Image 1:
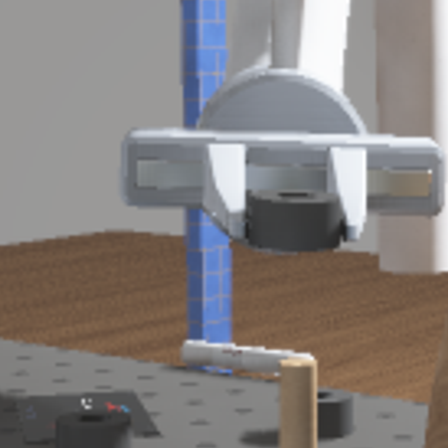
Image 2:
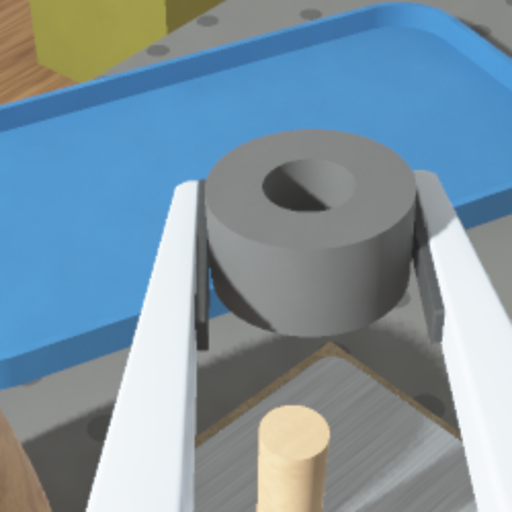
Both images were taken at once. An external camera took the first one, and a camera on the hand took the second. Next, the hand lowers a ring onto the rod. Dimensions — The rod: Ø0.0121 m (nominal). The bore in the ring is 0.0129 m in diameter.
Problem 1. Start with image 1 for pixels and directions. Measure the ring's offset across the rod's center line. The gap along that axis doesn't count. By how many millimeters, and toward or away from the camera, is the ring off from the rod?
0.8 mm away from the camera.

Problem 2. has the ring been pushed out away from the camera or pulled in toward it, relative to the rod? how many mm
pushed out away from the camera, 0.8 mm

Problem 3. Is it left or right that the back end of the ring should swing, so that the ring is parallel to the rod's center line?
left

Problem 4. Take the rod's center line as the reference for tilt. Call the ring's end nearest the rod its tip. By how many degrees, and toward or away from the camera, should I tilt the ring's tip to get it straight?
3 degrees, toward the camera.

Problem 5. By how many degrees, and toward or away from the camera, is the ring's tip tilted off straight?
3 degrees, away from the camera.
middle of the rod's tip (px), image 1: (297, 361)
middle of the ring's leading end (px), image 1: (294, 244)
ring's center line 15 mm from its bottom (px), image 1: (295, 197)
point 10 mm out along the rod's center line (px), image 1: (297, 331)
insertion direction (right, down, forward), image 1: [0.00, 0.99, 0.16]
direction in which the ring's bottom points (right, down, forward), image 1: [-0.05, 0.98, 0.20]
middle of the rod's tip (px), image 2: (294, 431)
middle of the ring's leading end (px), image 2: (309, 271)
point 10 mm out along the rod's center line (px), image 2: (296, 393)
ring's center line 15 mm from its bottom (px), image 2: (309, 187)
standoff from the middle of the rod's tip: 0.0379 m
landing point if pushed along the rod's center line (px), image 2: (299, 435)
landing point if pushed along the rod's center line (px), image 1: (295, 361)

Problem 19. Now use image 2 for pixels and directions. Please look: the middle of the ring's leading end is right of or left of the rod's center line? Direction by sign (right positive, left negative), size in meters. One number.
0.0009

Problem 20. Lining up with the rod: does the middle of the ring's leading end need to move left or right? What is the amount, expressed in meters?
left, 0.0009 m
